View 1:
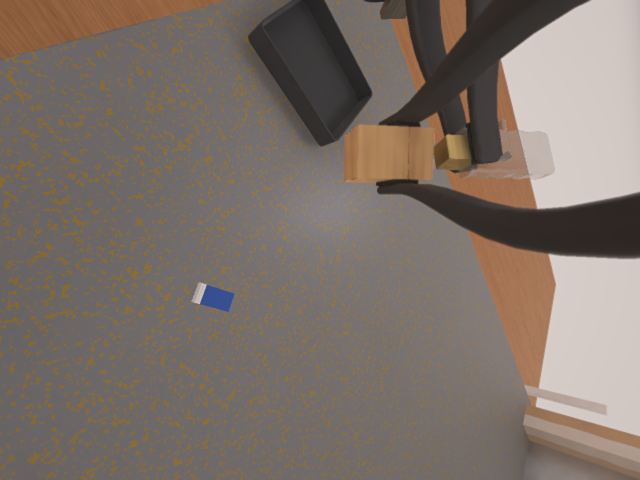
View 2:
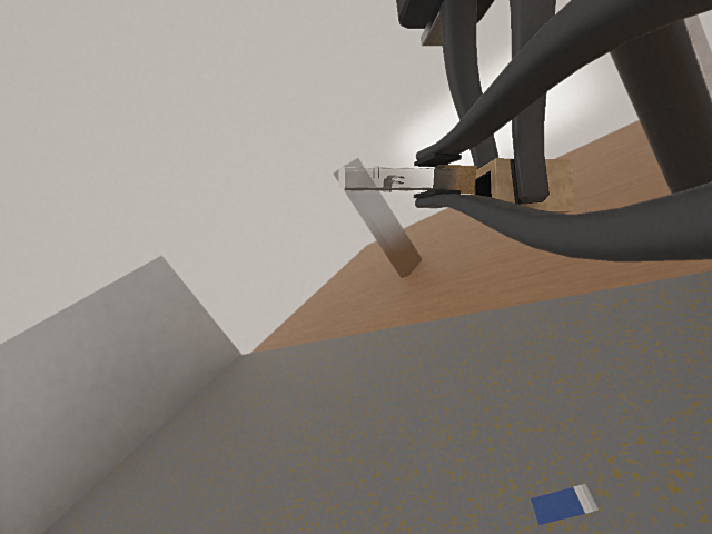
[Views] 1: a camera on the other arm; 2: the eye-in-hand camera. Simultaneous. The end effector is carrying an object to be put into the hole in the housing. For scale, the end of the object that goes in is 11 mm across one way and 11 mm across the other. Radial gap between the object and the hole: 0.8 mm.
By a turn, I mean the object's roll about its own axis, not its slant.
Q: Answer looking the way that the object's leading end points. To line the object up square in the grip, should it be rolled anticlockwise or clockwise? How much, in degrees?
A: 10.1° anticlockwise

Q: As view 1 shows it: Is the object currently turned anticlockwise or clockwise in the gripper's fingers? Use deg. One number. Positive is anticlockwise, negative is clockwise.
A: 10.1
